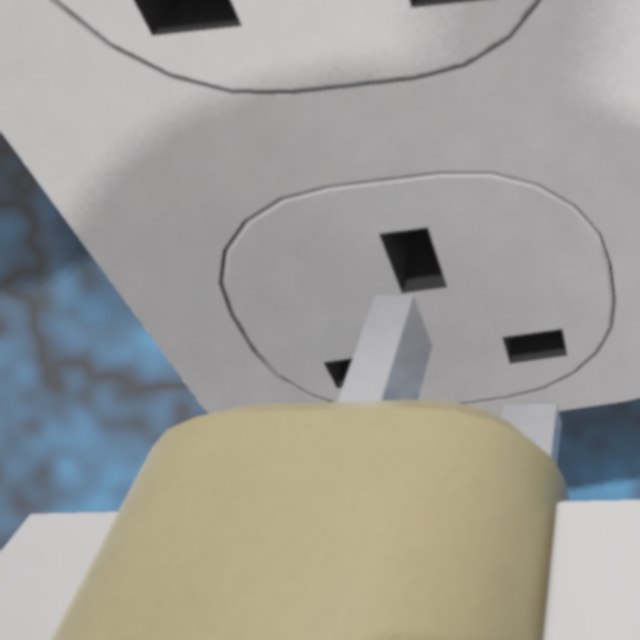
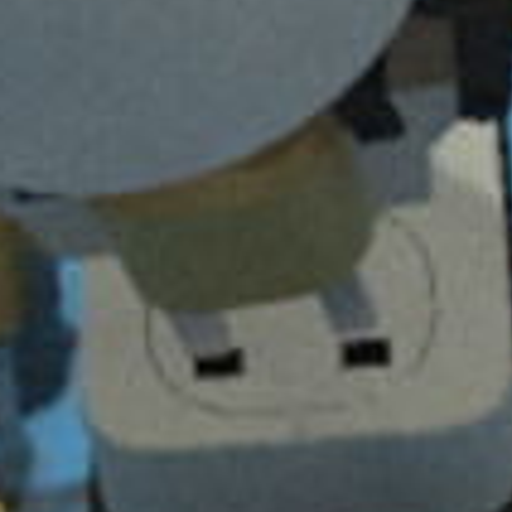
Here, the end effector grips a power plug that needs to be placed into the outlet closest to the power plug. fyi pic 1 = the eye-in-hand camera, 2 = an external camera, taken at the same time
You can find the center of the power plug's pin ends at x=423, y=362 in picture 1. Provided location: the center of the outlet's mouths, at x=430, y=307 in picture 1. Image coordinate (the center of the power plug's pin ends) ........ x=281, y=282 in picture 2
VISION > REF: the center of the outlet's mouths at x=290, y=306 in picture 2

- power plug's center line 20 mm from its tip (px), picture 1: x=378, y=527
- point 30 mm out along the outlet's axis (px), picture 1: x=411, y=540
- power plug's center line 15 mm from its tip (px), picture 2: x=256, y=224
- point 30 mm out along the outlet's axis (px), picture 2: x=270, y=185
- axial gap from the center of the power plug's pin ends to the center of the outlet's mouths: 8 mm
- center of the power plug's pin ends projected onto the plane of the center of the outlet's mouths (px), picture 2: x=286, y=312
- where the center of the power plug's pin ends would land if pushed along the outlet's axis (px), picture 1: x=427, y=313
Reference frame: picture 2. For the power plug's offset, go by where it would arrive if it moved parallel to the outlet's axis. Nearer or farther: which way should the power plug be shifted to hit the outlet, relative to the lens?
Farther
